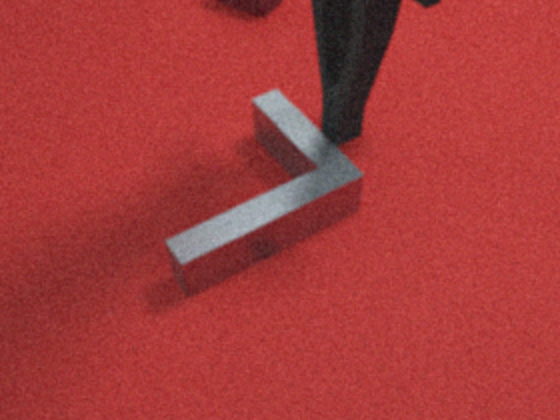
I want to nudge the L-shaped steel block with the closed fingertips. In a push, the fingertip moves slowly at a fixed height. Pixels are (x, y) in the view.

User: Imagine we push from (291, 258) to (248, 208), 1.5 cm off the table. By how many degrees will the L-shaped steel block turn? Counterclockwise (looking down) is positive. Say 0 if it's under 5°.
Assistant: -18
